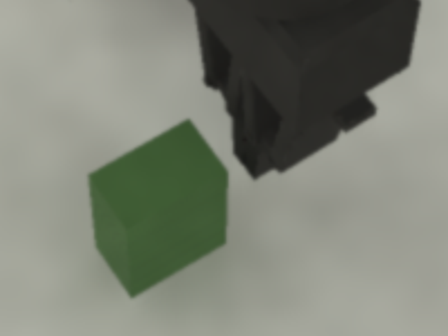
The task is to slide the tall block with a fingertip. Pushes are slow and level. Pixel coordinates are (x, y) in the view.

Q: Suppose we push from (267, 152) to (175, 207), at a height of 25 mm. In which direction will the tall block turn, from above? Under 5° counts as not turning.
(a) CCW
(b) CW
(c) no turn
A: c

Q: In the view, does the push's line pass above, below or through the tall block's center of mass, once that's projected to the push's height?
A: Through it

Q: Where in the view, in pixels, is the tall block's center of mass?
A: (159, 210)

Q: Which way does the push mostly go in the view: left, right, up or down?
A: left
